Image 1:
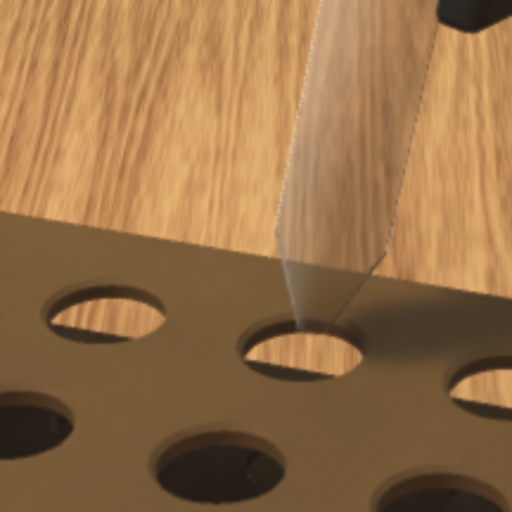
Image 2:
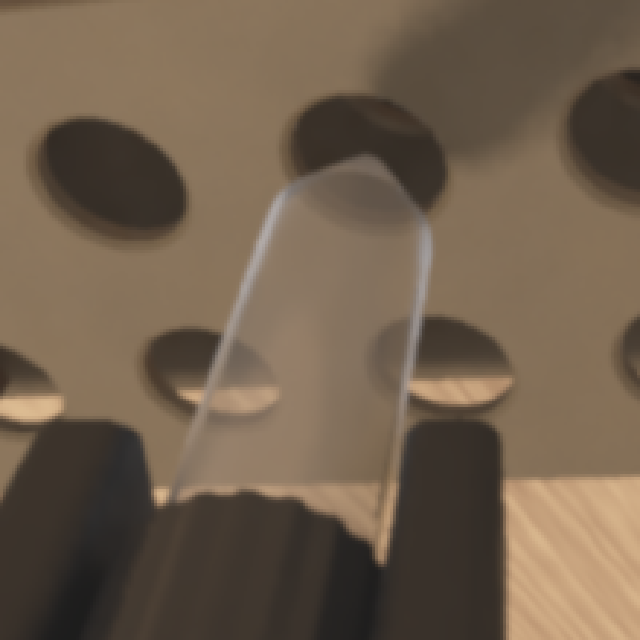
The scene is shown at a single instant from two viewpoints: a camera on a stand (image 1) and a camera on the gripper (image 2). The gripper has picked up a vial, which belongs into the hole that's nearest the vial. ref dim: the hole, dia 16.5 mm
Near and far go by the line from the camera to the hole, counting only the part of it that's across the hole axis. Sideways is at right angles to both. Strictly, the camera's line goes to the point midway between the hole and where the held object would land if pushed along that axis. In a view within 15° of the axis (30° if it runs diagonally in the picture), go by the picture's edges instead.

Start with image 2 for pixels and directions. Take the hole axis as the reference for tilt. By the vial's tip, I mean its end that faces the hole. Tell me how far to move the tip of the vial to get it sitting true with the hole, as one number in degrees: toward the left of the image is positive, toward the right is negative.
-4°
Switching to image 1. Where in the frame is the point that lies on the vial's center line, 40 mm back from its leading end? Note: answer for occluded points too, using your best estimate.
[370, 57]
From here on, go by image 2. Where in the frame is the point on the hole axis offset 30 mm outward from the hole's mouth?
[280, 371]
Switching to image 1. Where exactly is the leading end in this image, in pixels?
[311, 328]
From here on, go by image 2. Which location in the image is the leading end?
[367, 172]
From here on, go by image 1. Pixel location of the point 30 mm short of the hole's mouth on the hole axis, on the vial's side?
[298, 148]
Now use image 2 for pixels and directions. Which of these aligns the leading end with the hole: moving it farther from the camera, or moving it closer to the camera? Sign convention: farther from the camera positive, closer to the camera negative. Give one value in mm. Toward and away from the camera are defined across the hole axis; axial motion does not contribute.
1.3
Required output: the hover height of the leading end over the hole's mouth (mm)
2.3 mm
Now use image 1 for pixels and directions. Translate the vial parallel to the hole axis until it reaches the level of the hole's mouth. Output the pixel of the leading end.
[312, 343]
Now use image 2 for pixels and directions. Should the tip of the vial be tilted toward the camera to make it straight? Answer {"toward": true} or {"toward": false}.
{"toward": true}
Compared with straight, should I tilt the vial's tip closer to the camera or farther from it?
Closer to the camera.
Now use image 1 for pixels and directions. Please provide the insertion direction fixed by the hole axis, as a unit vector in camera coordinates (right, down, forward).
[0.00, 0.87, 0.49]
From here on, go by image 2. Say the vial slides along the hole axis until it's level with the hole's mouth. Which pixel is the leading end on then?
[372, 158]
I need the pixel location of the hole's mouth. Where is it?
[366, 166]
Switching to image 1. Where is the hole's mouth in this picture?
[303, 345]
